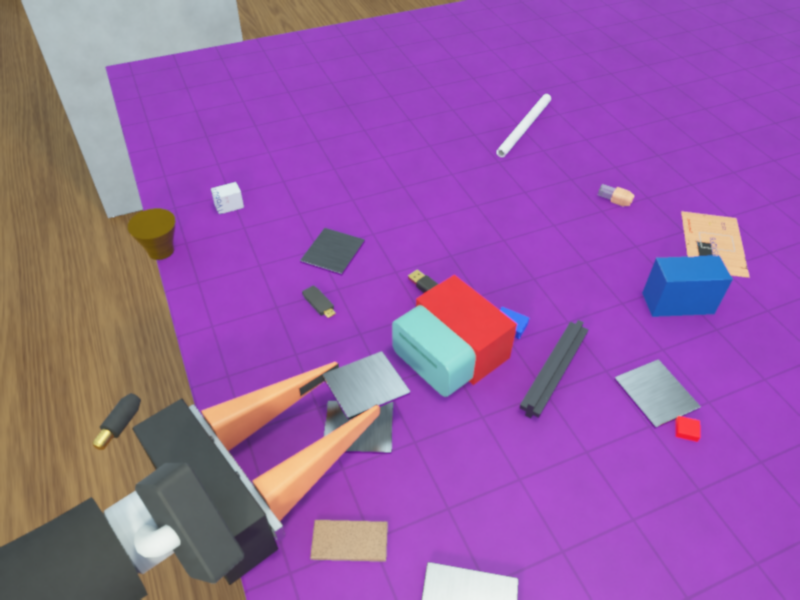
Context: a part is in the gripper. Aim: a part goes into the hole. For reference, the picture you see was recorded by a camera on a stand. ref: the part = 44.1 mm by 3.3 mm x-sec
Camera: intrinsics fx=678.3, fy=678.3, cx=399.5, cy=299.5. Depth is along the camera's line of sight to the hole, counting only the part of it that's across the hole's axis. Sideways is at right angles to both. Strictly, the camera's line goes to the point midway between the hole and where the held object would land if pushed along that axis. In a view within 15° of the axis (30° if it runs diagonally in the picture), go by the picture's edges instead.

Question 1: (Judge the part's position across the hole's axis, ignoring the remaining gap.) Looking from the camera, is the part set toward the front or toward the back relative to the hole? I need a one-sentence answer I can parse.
It is set toward the front.
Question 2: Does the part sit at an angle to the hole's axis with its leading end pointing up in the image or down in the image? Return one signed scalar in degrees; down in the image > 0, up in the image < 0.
12
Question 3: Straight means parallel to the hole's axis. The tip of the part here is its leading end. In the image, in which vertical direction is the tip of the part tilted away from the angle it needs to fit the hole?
Down
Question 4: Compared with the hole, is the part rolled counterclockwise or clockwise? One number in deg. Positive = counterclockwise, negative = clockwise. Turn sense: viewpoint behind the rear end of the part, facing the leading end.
1
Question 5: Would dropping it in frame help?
No
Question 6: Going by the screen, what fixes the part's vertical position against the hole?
Bring it higher
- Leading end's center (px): [395, 372]
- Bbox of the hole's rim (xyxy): [398, 331, 437, 369]
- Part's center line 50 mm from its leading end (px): [336, 396]
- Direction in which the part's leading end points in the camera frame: [0.87, -0.30, 0.39]
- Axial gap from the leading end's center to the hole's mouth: 27 mm
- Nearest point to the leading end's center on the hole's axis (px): [390, 368]
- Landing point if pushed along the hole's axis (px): [422, 354]
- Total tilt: 12 degrees
